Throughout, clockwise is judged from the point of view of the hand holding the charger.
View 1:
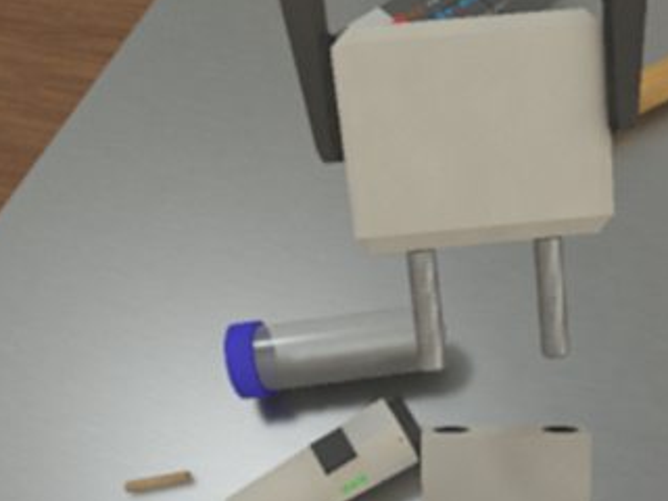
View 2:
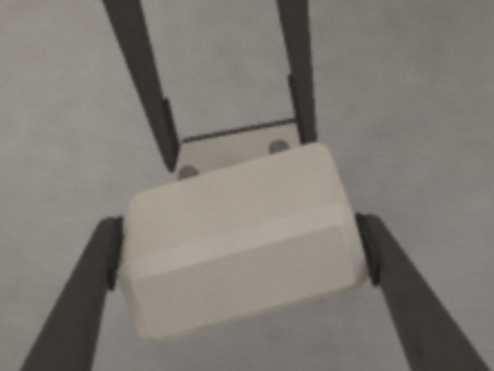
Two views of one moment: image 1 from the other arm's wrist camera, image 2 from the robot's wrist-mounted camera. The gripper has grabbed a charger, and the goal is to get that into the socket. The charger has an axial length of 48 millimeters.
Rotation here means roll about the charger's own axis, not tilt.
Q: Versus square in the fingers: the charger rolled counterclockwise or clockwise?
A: Counterclockwise

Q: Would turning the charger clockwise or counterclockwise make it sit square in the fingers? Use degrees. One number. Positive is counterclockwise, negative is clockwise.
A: -17
